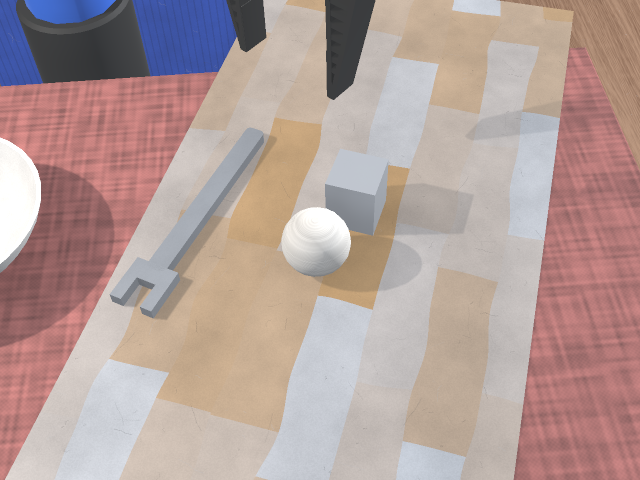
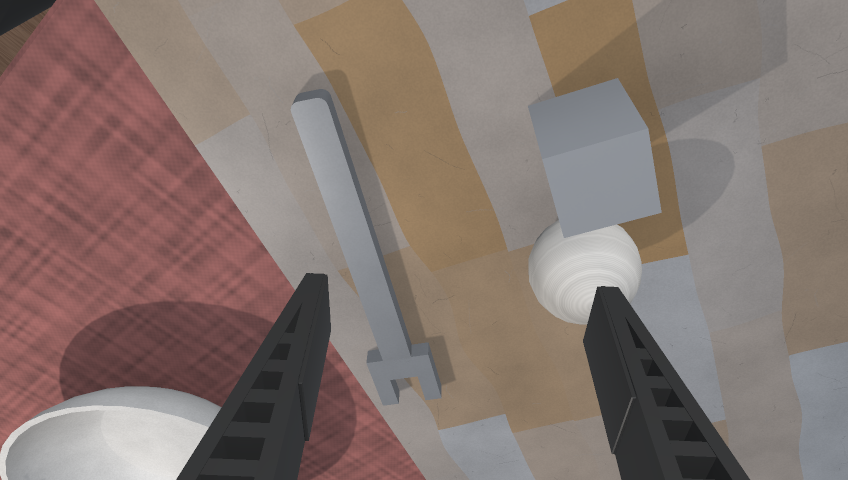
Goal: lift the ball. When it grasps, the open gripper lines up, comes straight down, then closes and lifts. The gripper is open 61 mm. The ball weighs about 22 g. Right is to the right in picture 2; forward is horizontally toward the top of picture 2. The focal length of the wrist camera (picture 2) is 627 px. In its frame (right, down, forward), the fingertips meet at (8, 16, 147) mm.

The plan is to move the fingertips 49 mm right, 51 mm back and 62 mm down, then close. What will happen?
It slips out of the fingers as they lift.
